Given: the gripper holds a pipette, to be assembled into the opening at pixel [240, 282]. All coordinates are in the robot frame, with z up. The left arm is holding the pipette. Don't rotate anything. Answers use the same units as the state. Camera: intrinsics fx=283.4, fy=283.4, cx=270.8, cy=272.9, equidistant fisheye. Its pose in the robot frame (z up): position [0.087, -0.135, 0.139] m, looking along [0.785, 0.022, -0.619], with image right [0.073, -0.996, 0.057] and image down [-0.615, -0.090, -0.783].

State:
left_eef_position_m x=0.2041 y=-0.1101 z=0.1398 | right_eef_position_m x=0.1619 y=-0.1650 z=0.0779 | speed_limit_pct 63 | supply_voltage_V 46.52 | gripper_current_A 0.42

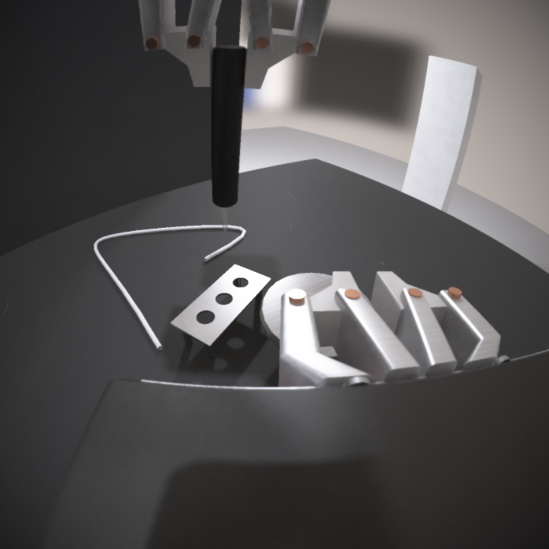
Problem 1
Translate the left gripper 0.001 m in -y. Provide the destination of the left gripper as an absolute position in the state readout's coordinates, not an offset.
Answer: x=0.2041 y=-0.1111 z=0.1398
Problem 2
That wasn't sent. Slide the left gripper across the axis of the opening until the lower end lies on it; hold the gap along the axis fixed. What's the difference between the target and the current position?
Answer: x=0.0045 y=-0.0078 z=0.0000
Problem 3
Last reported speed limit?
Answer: 63%
